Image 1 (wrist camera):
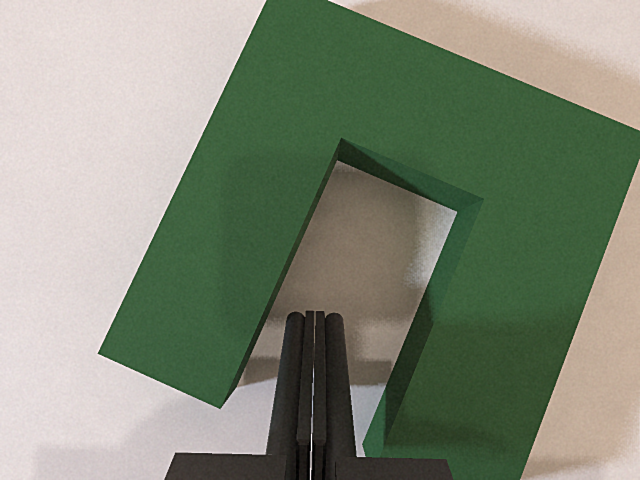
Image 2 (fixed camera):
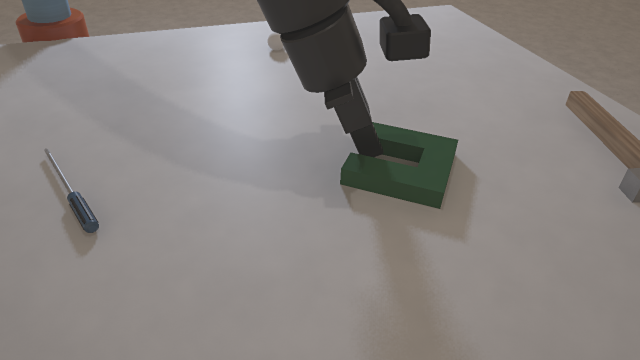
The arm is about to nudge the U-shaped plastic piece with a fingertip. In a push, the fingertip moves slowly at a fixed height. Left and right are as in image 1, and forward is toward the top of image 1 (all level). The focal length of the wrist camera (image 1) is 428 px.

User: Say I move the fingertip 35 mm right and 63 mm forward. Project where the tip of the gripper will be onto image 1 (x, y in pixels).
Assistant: (458, 89)

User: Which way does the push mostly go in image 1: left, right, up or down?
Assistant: up

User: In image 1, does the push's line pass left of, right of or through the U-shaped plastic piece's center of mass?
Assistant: Through it

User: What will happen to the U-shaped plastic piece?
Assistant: It slides along with almost no turn.
